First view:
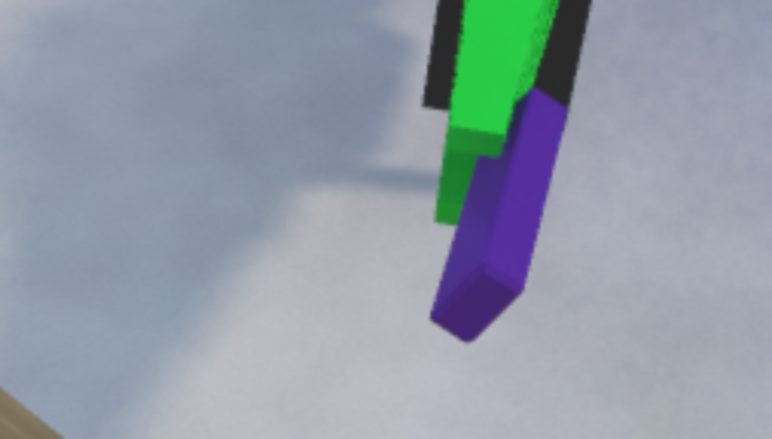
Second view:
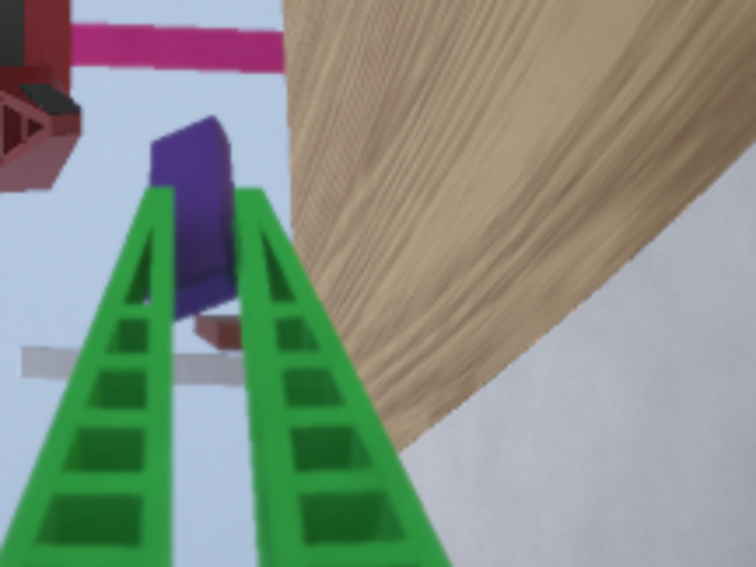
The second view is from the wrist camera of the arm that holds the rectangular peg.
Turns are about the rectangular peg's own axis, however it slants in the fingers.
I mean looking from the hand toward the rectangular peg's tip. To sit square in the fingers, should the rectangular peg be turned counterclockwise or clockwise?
Clockwise
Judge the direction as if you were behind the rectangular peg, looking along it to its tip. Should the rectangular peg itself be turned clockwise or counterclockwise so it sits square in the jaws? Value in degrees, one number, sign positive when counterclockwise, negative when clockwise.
-27
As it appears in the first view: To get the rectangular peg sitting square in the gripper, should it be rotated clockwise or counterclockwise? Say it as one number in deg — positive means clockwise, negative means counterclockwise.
-27
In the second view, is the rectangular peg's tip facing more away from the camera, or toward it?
Away
